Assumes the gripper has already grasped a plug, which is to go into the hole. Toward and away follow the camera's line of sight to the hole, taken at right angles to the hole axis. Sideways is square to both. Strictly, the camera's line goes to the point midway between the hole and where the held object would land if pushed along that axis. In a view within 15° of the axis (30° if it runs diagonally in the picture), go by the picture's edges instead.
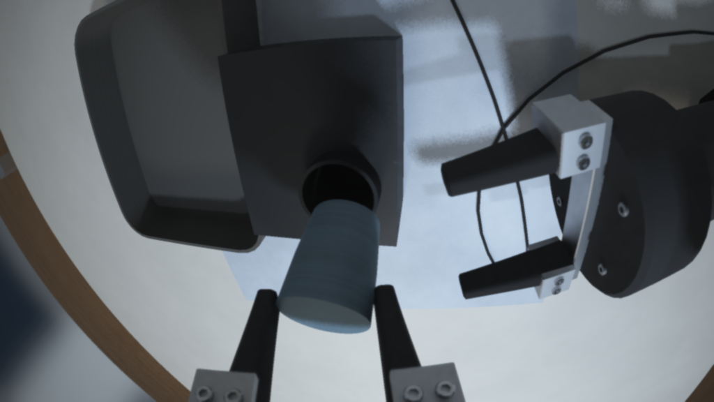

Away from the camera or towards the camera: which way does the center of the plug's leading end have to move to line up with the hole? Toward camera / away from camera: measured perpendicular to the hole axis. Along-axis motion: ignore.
towards
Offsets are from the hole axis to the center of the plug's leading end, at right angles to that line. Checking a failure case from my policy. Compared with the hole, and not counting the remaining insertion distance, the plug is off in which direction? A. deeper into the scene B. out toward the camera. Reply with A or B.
A
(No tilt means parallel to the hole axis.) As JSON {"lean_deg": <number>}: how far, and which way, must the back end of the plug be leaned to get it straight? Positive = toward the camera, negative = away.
{"lean_deg": 18}
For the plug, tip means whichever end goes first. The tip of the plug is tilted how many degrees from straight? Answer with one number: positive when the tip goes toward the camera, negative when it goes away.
+18°
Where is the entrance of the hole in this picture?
(337, 198)
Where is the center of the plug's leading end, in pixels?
(346, 222)
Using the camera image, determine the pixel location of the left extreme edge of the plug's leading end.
(313, 211)
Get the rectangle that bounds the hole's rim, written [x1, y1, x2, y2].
[302, 164, 374, 228]
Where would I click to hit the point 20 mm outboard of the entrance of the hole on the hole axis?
(324, 224)
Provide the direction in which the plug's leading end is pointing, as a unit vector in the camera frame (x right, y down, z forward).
[0.18, -0.75, 0.63]
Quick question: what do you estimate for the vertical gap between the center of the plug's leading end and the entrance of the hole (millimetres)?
10.0
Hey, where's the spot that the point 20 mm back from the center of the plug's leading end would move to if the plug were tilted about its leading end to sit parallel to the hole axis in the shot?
(334, 253)
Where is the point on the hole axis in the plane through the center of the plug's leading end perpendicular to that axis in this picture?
(331, 210)
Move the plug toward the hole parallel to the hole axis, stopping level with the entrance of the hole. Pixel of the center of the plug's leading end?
(351, 209)
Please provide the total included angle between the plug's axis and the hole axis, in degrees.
19
